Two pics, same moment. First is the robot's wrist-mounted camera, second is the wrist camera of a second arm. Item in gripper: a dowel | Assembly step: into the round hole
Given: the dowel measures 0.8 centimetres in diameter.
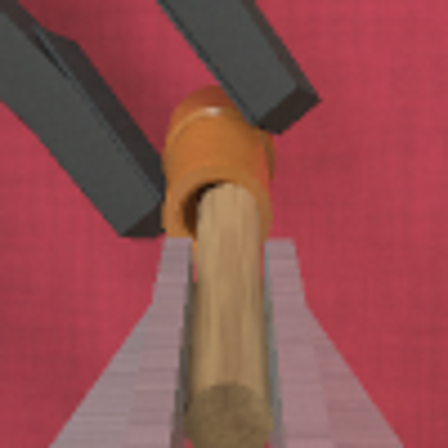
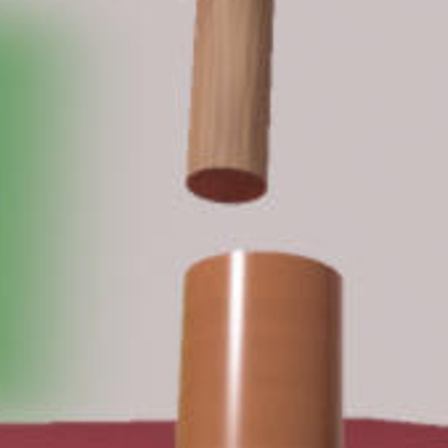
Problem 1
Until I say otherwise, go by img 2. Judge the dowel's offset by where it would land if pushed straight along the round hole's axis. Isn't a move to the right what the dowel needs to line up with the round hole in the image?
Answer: Yes
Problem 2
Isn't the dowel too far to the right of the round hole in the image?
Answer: No
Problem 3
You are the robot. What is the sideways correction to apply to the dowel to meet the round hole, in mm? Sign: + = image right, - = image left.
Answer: +4 mm
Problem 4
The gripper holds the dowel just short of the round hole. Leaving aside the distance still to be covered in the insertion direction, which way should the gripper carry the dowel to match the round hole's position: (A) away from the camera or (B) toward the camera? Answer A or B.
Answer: A
